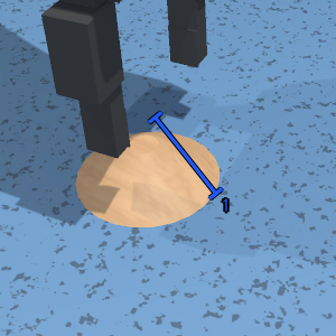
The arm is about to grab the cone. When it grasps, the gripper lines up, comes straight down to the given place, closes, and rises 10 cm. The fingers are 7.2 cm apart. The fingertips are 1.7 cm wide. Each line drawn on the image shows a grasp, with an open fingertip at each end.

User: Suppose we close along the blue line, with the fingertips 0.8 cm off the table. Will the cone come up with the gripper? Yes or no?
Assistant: No
